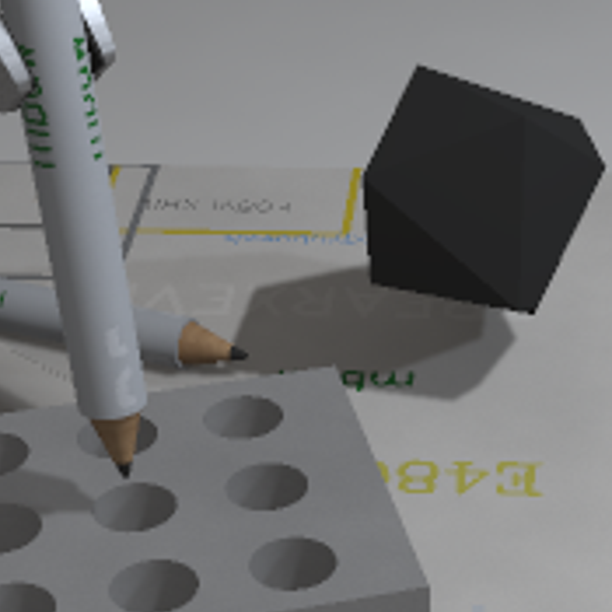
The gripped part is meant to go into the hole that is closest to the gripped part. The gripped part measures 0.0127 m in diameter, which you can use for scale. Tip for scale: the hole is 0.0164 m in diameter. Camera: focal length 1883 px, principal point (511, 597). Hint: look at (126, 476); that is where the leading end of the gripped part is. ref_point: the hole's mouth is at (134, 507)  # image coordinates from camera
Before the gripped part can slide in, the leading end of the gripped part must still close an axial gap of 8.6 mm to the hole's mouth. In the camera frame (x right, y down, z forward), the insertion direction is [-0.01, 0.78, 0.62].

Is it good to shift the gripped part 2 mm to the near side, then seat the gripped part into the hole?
Not yet. That move goes the wrong way. Tilt the gripped part's top 2 degrees right and 5 degrees to the near side, pivoting on its bottom. Move the gripped part 2 mm to the far side. Then push it straight in.
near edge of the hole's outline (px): (138, 531)
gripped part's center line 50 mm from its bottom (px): (80, 228)
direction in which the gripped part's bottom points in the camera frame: [0.04, 0.83, 0.55]
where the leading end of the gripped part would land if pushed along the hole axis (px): (131, 513)
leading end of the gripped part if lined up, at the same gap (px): (129, 470)
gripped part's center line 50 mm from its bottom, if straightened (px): (92, 238)
